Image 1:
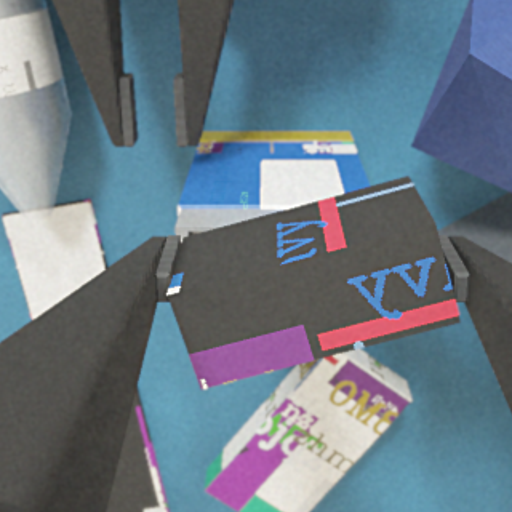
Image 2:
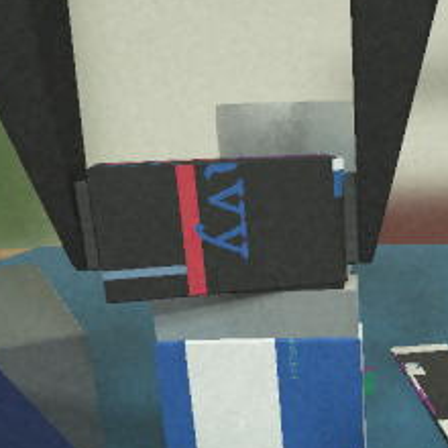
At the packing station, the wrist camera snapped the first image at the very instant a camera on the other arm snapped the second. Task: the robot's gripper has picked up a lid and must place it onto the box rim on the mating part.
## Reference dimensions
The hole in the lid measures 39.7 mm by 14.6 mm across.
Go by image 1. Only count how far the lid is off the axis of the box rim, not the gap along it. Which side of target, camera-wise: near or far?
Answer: Near.
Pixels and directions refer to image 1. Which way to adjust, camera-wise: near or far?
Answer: Far.
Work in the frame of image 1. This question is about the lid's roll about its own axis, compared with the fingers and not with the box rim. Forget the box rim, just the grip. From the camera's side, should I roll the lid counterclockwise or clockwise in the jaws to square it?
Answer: clockwise
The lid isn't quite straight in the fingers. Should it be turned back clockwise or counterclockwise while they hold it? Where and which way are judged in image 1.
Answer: It should be turned back clockwise, 16 degrees.
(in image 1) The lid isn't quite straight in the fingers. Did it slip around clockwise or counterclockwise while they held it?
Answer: It slipped around counterclockwise, 16 degrees.
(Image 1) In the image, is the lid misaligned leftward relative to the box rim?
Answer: No
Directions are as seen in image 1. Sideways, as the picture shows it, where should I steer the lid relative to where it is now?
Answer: Further left
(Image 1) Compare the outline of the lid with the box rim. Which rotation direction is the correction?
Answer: Clockwise
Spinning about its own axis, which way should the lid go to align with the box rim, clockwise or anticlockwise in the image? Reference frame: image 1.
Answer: It should go clockwise.
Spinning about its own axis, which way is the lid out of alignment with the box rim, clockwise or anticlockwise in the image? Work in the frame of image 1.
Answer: It's out anticlockwise.
